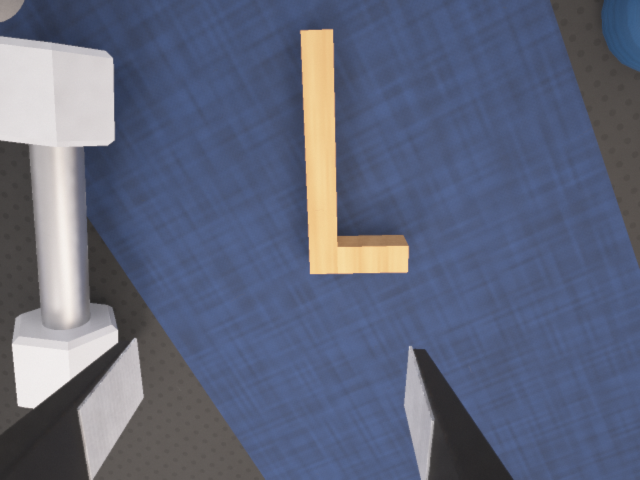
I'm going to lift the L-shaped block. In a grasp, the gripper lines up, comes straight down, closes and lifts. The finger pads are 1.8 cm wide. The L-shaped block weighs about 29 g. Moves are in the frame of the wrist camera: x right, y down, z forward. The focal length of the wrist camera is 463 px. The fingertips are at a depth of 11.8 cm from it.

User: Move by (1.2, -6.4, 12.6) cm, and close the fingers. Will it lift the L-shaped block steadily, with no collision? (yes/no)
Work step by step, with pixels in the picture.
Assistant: Open fingertips: (256, 181) and (385, 184)
Their height above the table: 1.4 cm
Way in: clear.
The fingers overlap it by 0.6 cm from their tips.
Width at the pads: 1.5 cm
Once gripped, the pads press on it head-on.
Weight: about 29 g
Center of mass: (333, 182), 0.6 cm horizontally from the middle of where it's gripped
The pads can hold that.
Answer: yes

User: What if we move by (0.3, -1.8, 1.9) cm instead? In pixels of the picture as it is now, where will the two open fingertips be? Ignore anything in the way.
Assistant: (174, 291) and (403, 297)

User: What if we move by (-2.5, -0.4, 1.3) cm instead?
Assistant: (70, 341) and (308, 348)
